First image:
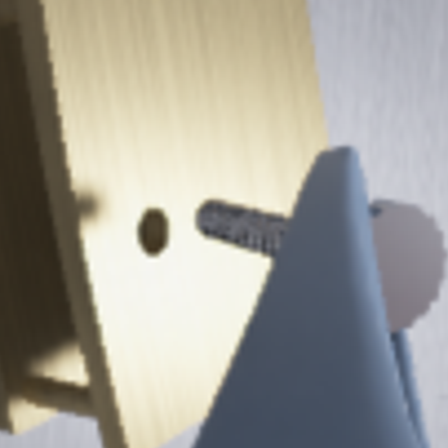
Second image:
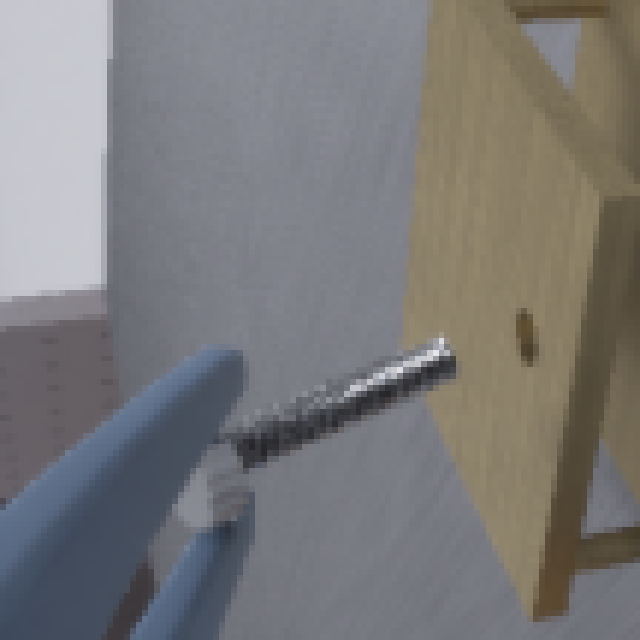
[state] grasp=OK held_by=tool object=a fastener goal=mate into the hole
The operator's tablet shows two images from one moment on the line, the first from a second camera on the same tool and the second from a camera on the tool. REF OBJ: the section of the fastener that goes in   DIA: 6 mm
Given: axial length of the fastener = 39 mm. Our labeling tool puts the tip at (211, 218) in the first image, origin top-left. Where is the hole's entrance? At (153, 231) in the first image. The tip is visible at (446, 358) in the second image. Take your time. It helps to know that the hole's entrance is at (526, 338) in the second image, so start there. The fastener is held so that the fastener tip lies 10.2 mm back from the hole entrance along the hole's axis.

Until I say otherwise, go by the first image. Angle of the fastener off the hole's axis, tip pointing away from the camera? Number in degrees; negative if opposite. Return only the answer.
19
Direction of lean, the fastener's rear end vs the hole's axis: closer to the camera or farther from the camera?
closer
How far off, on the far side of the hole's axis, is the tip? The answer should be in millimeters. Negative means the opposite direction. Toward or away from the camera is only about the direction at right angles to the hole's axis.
0.1
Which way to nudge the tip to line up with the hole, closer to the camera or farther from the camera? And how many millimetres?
0.1 mm closer
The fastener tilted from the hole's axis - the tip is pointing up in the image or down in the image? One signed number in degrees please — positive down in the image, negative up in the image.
-8
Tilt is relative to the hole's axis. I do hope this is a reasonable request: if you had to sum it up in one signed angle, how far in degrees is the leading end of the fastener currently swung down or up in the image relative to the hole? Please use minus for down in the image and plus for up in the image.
+8°
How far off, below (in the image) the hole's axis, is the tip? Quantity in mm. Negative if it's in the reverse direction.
-2.2
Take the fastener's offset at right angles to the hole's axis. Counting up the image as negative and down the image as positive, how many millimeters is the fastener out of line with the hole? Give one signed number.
-2.2 mm
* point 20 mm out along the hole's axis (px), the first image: (269, 236)
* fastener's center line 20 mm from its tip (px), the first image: (297, 242)
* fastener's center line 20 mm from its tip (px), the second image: (314, 415)
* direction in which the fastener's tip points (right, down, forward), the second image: [0.70, -0.27, 0.65]
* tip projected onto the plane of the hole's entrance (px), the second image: (522, 346)
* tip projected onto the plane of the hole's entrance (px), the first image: (154, 216)
